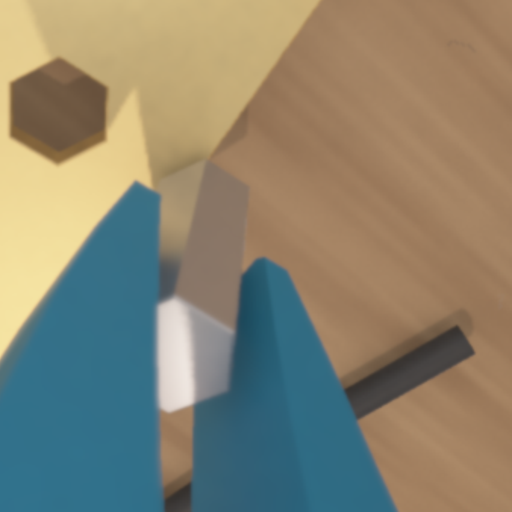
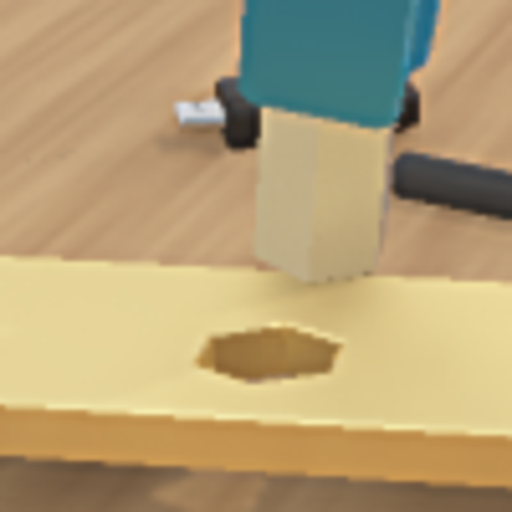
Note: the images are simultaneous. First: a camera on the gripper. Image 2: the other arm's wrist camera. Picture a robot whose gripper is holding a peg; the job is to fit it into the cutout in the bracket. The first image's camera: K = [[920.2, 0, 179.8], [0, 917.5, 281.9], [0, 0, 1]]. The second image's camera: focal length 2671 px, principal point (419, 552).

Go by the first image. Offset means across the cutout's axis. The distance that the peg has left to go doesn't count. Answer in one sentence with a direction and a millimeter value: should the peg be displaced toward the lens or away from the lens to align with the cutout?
It should be displaced 18.1 mm toward the lens.

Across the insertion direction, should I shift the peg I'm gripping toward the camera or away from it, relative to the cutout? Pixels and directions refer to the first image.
I should shift it toward the camera.

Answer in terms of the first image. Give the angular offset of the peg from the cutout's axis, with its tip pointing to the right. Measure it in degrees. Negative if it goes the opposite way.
11

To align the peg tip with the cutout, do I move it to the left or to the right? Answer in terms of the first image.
Left

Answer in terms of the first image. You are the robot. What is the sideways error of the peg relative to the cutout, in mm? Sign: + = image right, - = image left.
+21.3 mm

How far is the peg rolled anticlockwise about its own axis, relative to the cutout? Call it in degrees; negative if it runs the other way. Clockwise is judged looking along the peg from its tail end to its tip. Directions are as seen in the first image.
2

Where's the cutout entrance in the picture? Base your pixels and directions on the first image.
(58, 112)

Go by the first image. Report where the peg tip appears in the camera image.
(203, 206)

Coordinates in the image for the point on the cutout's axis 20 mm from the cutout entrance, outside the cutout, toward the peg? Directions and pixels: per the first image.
(54, 154)

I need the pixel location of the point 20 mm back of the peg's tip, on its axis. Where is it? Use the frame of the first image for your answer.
(192, 258)

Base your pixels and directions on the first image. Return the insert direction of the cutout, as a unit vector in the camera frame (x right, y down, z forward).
[-0.09, -0.45, 0.89]

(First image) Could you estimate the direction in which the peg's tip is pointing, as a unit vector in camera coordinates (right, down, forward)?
[0.11, -0.46, 0.88]

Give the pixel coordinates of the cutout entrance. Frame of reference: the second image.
(269, 352)

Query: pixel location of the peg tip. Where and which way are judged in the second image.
(319, 249)

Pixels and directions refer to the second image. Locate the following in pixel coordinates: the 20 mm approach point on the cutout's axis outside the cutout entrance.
(263, 180)

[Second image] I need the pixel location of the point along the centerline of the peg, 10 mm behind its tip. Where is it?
(325, 176)

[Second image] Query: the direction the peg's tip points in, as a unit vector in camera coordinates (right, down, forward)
[-0.09, 0.79, 0.60]

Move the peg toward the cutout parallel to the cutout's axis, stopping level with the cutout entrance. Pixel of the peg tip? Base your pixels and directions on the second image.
(320, 261)

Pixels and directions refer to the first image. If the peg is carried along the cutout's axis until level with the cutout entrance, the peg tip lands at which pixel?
(202, 202)

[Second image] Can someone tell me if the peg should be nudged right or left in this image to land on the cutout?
It should be nudged left.

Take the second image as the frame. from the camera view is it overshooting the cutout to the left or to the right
to the right
